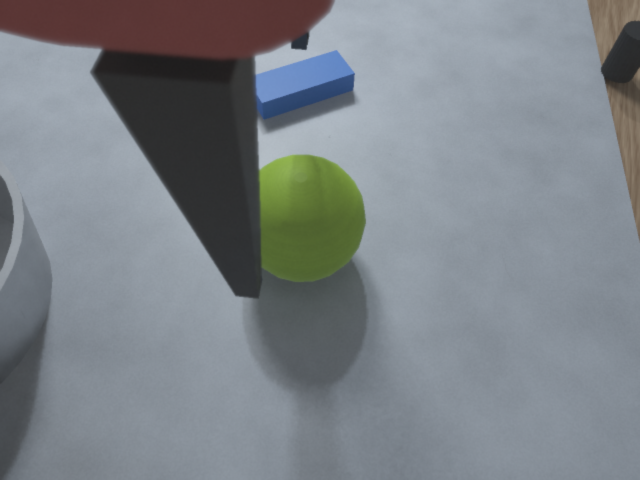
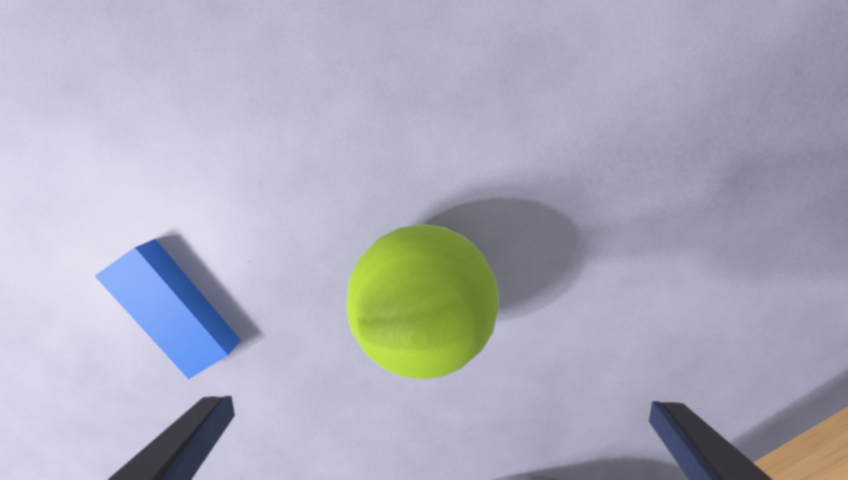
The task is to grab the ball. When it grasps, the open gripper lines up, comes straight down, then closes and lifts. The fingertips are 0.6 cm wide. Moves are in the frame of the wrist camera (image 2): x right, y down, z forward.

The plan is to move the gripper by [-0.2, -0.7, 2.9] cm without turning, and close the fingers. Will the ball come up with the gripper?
No.

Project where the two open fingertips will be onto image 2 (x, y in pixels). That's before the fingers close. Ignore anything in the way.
[268, 345] and [590, 348]
